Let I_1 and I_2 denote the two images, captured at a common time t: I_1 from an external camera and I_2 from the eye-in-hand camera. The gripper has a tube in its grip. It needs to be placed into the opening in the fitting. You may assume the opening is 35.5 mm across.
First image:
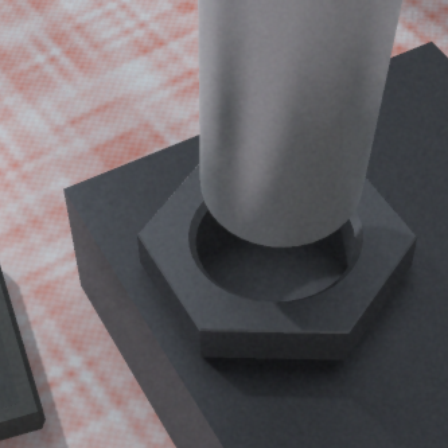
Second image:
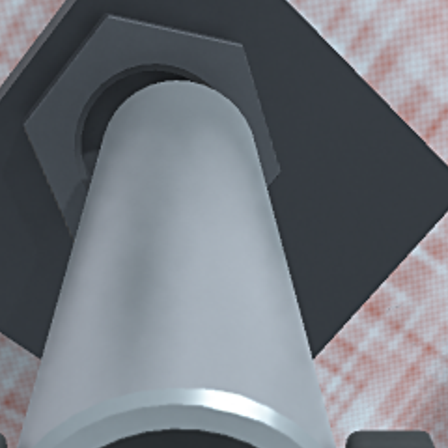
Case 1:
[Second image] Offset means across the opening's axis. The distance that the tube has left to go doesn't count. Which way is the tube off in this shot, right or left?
It's off to the right.

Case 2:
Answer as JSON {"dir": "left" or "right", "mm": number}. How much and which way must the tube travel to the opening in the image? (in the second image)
{"dir": "left", "mm": 3.4}

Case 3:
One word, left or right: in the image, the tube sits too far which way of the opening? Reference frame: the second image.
right

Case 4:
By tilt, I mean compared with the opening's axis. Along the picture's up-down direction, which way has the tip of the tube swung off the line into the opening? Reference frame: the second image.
Upward

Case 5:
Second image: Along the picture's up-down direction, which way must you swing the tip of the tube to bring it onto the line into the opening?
Downward

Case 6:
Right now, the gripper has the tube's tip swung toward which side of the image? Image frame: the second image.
Right

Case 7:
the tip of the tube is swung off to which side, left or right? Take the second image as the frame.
right
